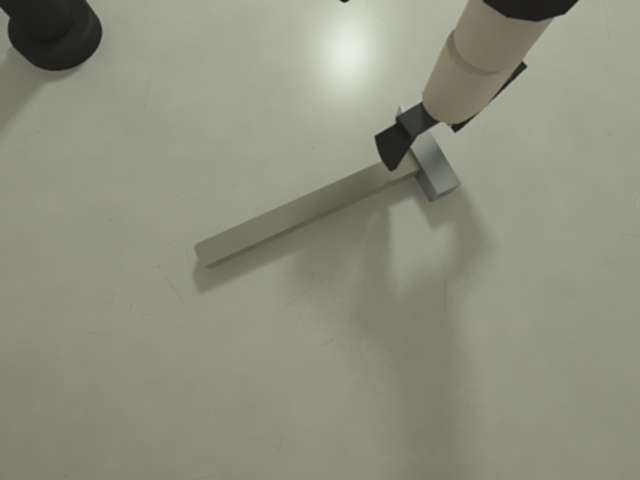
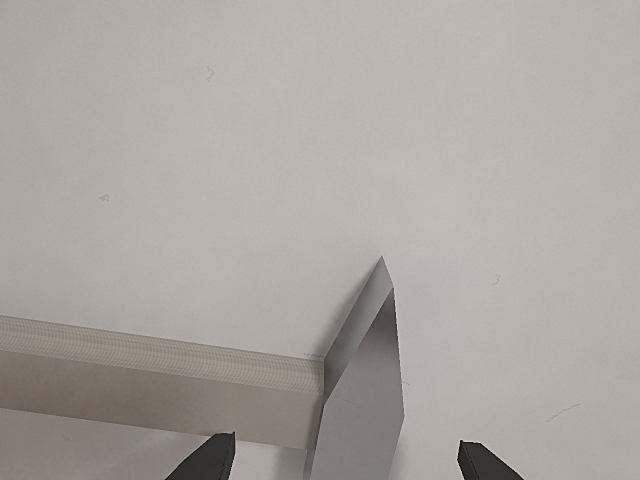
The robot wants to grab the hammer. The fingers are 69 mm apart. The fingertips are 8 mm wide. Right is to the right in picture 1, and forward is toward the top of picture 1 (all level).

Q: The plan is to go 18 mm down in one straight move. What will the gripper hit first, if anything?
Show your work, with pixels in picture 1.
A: Path of the gripper's tip: (423, 147) to (418, 156)
Height above the table: 30 mm to 12 mm
After 12 mm, a finger hits the hammer at (389, 168).
Answer: The hammer
